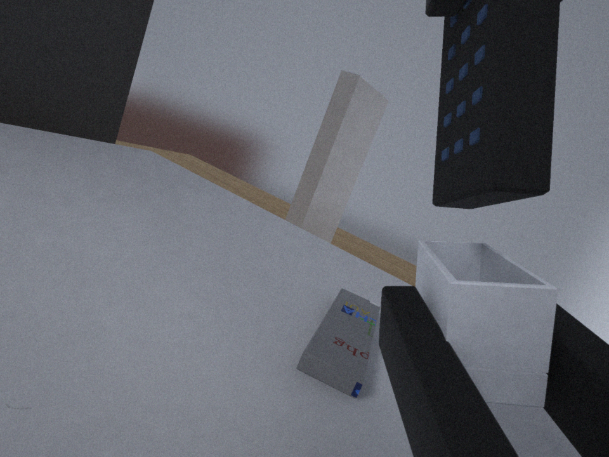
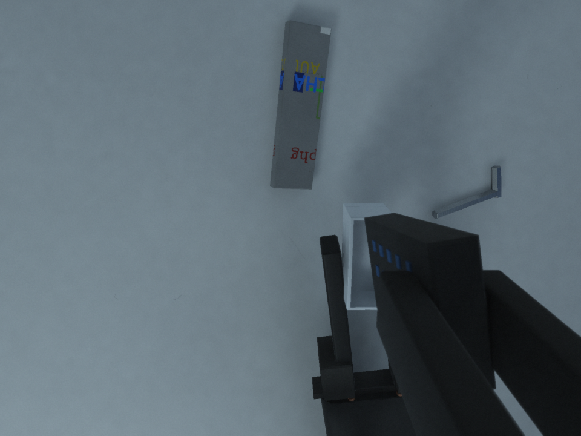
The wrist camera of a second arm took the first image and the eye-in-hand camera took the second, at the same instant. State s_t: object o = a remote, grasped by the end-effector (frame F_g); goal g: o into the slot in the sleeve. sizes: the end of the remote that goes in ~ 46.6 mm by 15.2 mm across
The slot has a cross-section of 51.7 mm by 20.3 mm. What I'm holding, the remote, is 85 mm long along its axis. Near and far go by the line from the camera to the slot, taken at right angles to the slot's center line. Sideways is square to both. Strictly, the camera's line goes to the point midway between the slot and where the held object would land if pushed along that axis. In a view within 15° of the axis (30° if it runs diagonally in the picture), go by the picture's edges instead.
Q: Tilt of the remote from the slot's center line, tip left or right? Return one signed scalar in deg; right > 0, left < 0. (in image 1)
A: 1
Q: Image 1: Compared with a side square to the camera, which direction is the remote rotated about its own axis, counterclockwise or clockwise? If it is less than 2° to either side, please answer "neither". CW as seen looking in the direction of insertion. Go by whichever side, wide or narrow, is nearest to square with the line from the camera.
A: Counterclockwise
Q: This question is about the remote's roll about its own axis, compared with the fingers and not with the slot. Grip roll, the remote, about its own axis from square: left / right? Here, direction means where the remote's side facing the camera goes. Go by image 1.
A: Right
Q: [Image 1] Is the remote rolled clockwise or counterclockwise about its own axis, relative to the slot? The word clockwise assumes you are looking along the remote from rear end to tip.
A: Counterclockwise
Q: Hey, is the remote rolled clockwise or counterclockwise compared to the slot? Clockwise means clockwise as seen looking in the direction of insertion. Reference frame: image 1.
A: Counterclockwise
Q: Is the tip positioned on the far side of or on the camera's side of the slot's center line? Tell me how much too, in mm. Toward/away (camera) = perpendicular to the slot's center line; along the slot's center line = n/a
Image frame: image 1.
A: Far side, 10 mm
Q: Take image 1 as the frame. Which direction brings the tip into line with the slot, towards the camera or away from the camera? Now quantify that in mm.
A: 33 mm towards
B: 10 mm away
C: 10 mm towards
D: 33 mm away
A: C
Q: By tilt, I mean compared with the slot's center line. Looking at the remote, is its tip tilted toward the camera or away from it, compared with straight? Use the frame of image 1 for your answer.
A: toward
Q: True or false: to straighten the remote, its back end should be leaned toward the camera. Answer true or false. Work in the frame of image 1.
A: true
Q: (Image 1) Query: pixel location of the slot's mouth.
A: (471, 258)
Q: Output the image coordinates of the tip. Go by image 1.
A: (480, 201)
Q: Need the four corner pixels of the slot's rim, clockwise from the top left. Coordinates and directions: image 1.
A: (424, 241), (482, 243), (546, 285), (456, 280)
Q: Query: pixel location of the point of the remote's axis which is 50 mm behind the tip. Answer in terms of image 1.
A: (489, 46)
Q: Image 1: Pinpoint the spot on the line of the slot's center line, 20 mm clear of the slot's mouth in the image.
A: (477, 191)
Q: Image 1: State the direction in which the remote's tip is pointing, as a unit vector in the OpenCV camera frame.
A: [-0.08, 1.00, -0.04]
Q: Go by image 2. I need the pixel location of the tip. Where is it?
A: (384, 260)
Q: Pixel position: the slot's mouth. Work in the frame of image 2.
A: (370, 265)
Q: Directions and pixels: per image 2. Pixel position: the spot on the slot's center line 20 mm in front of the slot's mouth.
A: (378, 281)
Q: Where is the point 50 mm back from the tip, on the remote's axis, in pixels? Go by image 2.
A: (420, 287)
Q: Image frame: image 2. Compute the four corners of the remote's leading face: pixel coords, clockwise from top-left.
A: (366, 219), (391, 215), (403, 301), (378, 305)
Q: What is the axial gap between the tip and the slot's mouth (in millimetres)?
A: 16 mm
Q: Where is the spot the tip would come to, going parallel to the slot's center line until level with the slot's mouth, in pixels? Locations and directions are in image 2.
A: (378, 248)
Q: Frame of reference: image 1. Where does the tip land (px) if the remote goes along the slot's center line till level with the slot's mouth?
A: (475, 252)
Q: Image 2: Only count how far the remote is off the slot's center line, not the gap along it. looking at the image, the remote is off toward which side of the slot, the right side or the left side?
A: the right side
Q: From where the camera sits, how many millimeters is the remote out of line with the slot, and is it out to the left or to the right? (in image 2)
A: 8 mm, to the right
